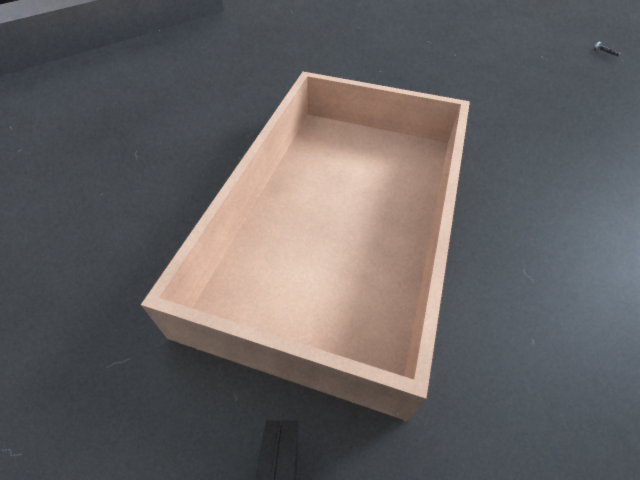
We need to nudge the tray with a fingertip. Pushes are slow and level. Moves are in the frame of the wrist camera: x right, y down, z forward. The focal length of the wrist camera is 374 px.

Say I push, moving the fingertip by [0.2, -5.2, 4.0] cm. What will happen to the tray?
It slides, and turns clockwise by about 5° (seen from above).
